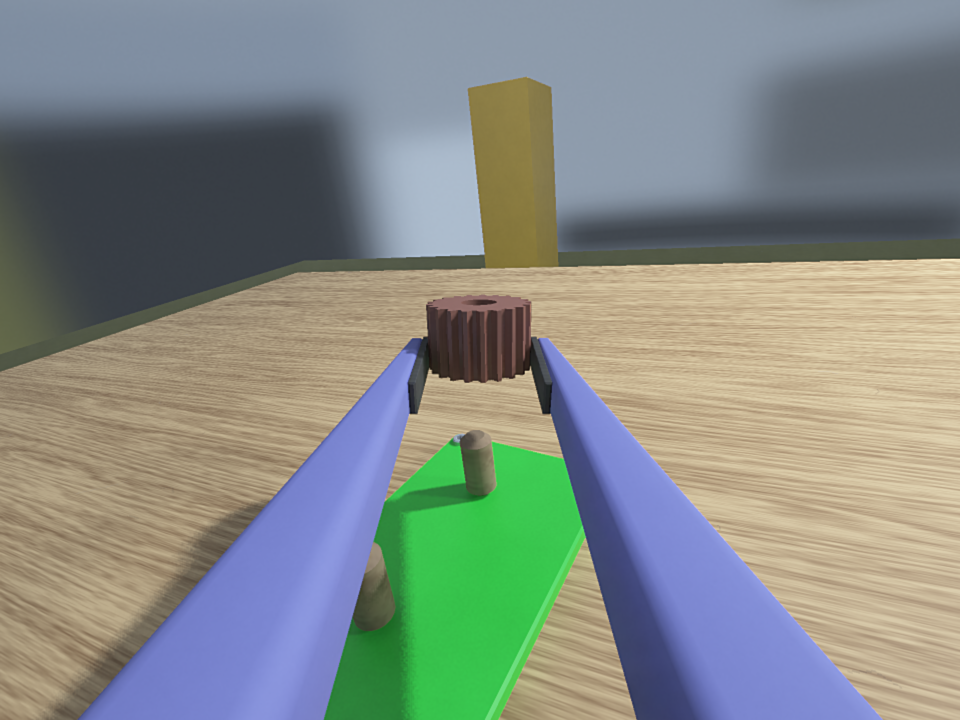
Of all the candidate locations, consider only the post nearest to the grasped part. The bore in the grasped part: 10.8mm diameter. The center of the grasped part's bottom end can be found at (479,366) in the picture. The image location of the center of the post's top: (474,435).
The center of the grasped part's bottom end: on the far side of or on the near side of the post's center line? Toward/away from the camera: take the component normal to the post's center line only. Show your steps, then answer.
Lower end at (479,366), post at (474,435)
Gap along the axis ≈ 23.2 mm
Pushed straight on, it lands at (487,430)
Its miss has a component of 3.2 px to the far side
Scale that way ≈ 1.65 px/mm
Offset = 3.2 / 1.65 = 1.9 mm
So: far side
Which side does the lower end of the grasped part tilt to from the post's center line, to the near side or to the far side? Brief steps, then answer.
If it were straight, the grasped part would be seen about 66° from end-on
It's seen about 73° from end-on
Its back end leans 73 - 66 = 7° to the far side, so its lower end points to the near side
So: near side
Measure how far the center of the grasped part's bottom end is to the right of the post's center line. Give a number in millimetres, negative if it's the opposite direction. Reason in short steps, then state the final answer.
Lower end at (479,366), post at (474,435)
Gap along the axis ≈ 23.2 mm
Pushed straight on, it lands at (487,430)
Its miss has a component of 13.3 px right
Scale that way ≈ 3.05 px/mm
Offset = 13.3 / 3.05 = 4.4 mm
So: 4.4
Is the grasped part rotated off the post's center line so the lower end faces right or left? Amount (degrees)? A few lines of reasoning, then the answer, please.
Lower end at (479,366)
10 mm back along its center line: (479,334)
If it were straight, that would be at (476,336)
The difference has a component of 3.1 px right
At about 3.31 px/mm, that's 3.1 / 3.31 = 0.9 mm
Its back end leans asin(0.9 / 10) = 5° that way, so its lower end points left
So: 5° left
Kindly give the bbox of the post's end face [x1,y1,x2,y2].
[464, 429, 484, 440]
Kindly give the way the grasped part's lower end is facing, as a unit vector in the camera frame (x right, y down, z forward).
[0.02, 0.96, 0.28]
